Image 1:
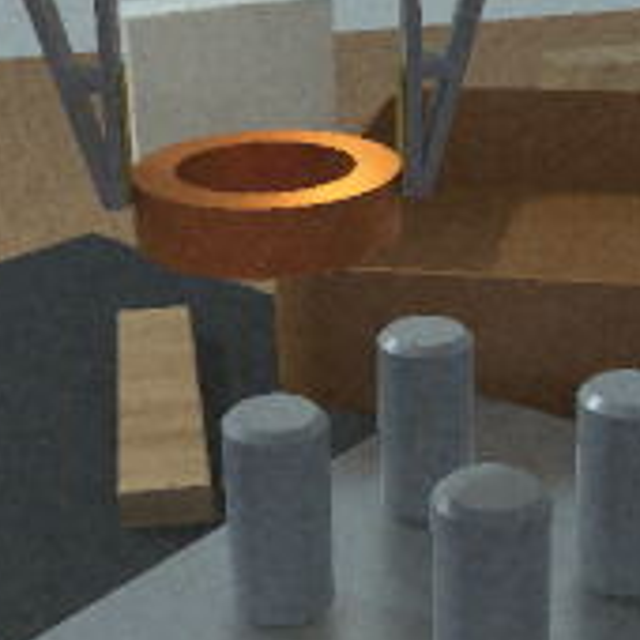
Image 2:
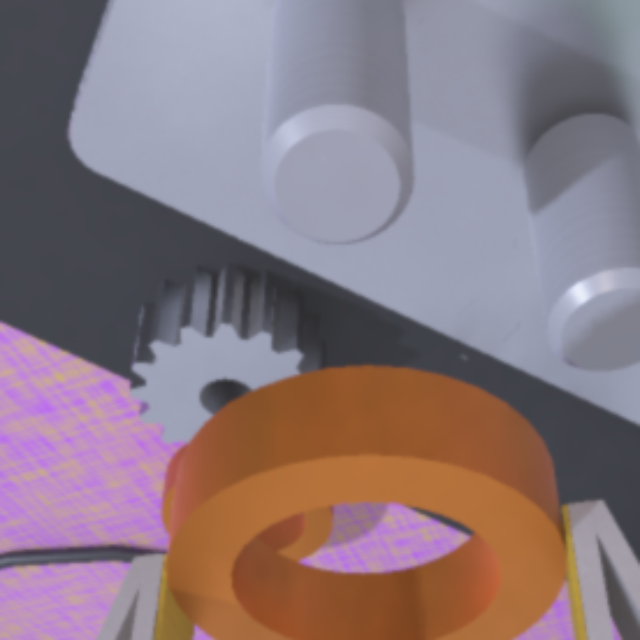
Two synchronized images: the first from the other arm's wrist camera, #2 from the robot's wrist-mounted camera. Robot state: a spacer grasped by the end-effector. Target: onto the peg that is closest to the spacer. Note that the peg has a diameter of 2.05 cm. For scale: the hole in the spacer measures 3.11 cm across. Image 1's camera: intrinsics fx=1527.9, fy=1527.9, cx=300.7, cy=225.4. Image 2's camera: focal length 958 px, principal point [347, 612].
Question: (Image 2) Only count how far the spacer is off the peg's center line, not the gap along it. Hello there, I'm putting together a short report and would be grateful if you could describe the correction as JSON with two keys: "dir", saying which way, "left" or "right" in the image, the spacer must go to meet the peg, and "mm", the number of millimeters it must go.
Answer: {"dir": "left", "mm": 3.4}
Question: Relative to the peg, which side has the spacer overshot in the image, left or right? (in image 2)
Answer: Right
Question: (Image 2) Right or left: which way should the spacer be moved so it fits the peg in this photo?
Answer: left
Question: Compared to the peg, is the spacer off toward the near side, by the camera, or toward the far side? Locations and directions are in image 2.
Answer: Toward the far side, 14.0 mm.
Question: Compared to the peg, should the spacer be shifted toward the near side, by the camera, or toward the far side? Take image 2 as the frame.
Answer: Toward the near side, 14.0 mm.
